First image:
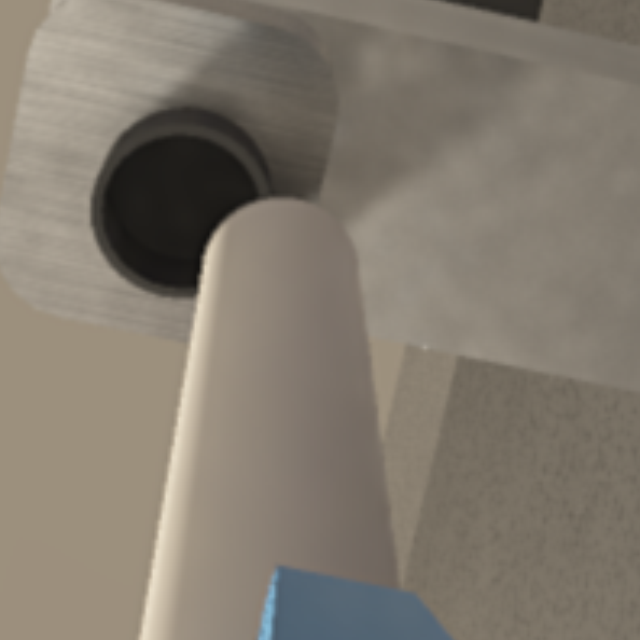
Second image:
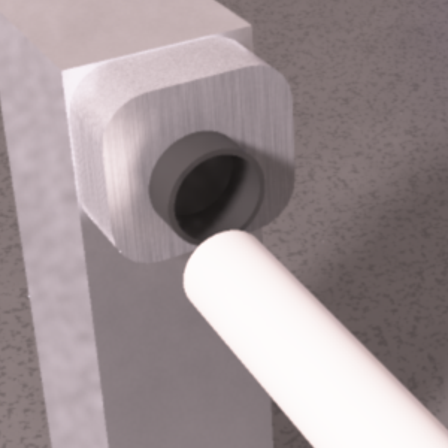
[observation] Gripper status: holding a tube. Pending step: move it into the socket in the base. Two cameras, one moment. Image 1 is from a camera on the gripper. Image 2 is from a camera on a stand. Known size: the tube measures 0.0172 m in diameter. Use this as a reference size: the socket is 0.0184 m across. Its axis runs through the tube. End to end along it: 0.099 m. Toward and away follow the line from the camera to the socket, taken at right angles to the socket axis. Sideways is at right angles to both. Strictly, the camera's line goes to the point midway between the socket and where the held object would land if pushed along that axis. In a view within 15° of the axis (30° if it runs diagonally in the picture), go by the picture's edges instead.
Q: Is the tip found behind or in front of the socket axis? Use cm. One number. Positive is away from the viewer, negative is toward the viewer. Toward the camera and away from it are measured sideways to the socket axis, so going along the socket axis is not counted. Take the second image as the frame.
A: 0.9

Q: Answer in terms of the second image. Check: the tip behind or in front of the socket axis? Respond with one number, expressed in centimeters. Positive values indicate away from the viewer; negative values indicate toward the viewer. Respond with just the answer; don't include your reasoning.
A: 0.9

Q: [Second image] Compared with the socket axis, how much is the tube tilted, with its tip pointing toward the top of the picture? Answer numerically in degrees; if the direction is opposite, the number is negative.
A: 1.2

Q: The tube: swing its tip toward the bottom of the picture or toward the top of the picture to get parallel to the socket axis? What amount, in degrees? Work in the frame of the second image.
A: Down, 1.2 degrees

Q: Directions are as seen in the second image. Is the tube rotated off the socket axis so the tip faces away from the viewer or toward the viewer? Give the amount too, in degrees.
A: Away, 1.6 degrees
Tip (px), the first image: (281,272)
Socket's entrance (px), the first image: (181,212)
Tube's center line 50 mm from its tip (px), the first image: (277,490)
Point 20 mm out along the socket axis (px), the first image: (170,266)
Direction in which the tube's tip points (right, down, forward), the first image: [-0.01, -0.26, 0.97]
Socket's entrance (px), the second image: (217,198)
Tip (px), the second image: (225,271)
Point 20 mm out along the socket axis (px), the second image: (267,244)
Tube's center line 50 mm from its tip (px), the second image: (356,413)
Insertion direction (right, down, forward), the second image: [-0.53, -0.38, 0.76]
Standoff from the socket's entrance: 0.7 cm
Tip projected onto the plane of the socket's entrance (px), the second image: (210,255)
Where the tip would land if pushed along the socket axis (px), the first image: (281,254)
